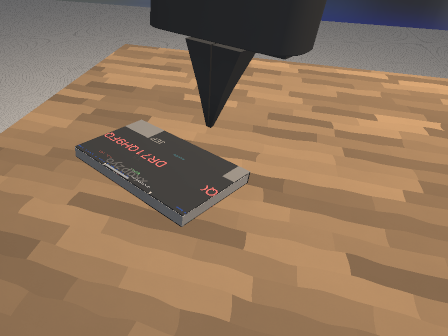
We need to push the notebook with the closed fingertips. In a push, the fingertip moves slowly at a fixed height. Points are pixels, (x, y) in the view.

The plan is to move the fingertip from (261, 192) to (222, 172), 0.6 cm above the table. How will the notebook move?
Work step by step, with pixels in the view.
In the view, it goes mostly left.
The center of mass is at (157, 163).
The push's line passes above the center of mass.
Pushing left, above the center of mass, turns it counterclockwise.
Answer: It slides, and turns counterclockwise by about 5° (seen from above).
